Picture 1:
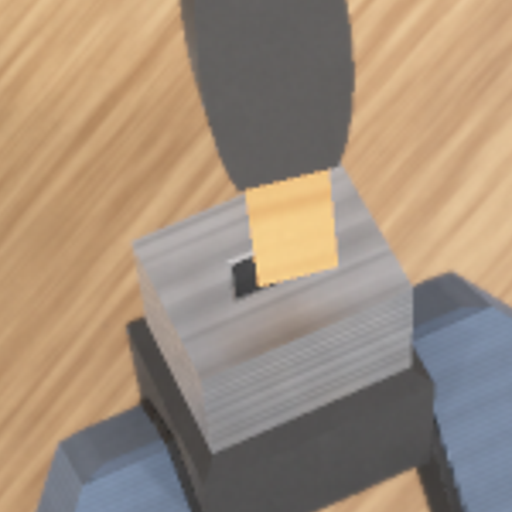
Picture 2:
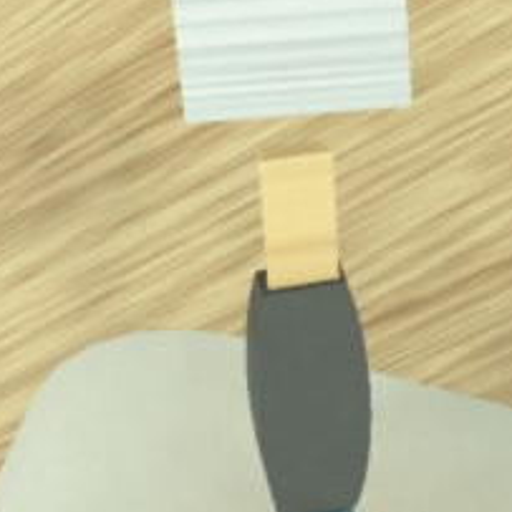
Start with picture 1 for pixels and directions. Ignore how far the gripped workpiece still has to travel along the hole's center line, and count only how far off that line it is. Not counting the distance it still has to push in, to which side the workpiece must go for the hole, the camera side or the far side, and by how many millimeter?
To the far side, 2.7 mm.
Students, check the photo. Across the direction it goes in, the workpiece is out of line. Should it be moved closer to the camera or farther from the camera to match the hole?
Farther
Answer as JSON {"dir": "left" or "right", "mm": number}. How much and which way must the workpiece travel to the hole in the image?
{"dir": "left", "mm": 1.8}
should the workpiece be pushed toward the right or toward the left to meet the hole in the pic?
toward the left
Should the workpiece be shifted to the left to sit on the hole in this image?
Yes
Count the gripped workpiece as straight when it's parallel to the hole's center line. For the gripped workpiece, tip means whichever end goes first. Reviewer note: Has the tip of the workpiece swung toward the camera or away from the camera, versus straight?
The tip has swung 8° toward the camera.
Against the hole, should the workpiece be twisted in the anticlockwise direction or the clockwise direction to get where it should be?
anticlockwise
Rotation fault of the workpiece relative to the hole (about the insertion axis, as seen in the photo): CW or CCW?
CW
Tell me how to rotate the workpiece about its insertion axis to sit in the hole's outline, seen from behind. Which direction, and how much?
Counterclockwise, 10 degrees
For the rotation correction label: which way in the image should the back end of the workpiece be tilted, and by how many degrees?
Right, 2°
